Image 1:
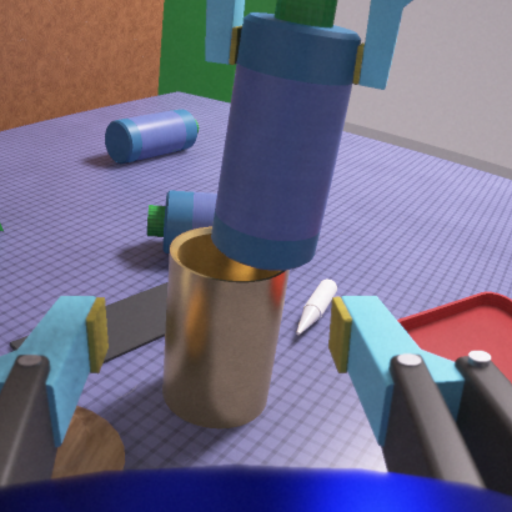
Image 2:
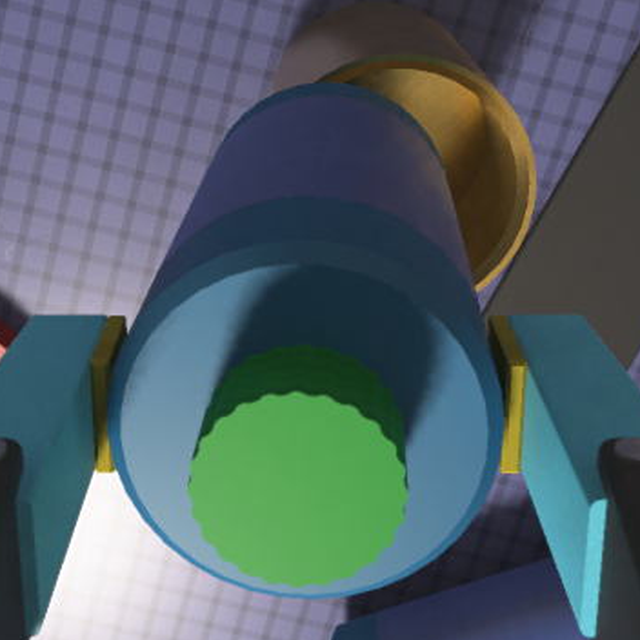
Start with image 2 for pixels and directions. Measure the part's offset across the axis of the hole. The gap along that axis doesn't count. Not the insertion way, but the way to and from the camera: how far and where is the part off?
3.0 mm too close to the camera
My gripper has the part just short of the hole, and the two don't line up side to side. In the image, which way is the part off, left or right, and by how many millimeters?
Left, 13.5 mm
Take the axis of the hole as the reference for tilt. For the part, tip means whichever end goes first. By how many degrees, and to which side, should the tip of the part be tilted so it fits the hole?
2.9° to the left
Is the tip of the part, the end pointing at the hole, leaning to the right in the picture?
Yes
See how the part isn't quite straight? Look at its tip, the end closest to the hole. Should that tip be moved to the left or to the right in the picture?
Left
